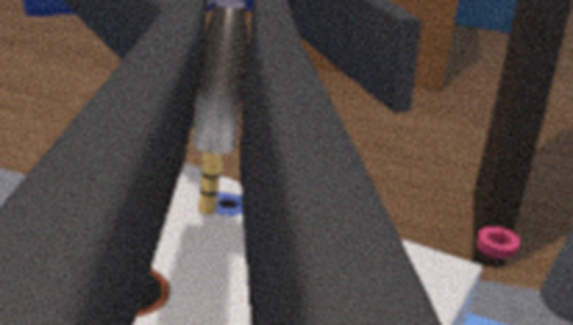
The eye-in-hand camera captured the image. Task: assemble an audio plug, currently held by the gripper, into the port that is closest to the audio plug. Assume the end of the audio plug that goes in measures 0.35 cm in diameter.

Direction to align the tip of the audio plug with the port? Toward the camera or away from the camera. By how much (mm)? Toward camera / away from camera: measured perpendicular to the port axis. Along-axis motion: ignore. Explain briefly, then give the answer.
Lower end at [206, 211], port at [228, 203]
Gap along the axis ≈ 0.2 mm
Pushed straight in, it lands at [206, 212]
Its miss has a component of 11.0 px toward the camera
Scale that way ≈ 2.74 px/mm
Offset = 11.0 / 2.74 = 4.0 mm
Final answer: Away, 4.0 mm
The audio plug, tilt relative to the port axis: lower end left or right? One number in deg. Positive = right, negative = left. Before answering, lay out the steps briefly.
Lower end at [206, 211]
30 mm back along its center line: [224, 58]
If it were straight, that would be at [224, 57]
The difference has a component of 0.0 px left
At about 6.0 px/mm, that's 0.0 / 6.0 = 0.0 mm
Its tail end leans asin(0.0 / 30) = 0° that way
Final answer: 0
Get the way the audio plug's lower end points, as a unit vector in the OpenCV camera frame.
[-0.10, 0.94, 0.33]
